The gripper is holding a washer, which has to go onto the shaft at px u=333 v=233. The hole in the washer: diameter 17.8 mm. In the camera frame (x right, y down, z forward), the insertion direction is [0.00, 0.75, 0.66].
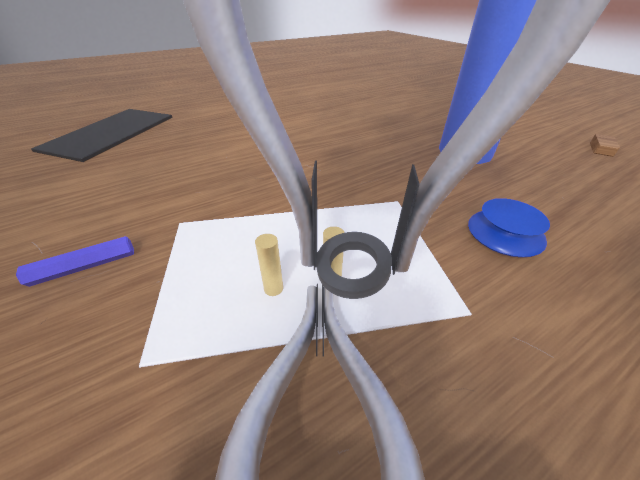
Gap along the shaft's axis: 10.9 mm
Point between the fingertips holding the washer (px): (353, 262)
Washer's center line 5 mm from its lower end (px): (353, 259)
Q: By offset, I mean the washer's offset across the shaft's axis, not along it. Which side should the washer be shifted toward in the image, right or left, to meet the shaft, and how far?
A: Left, 9.5 mm
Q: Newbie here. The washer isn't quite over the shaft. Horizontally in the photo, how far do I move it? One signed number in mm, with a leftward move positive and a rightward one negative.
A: +9.5 mm
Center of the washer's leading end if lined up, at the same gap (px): (334, 215)
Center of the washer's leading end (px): (353, 267)
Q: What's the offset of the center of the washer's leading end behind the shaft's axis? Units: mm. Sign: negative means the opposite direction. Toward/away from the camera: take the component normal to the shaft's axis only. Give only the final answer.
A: -32.4
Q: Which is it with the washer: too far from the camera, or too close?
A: Too close to the camera, 32.4 mm.
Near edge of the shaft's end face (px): (333, 240)
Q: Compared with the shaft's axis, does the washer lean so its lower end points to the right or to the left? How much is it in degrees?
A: Right, 6 deg
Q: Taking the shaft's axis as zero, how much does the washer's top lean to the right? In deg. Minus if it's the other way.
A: -6
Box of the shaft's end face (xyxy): [323, 226, 344, 240]
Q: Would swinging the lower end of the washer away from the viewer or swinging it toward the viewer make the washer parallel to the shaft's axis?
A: Toward
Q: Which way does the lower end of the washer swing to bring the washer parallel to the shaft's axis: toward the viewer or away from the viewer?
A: Toward
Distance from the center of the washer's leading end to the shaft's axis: 33.8 mm
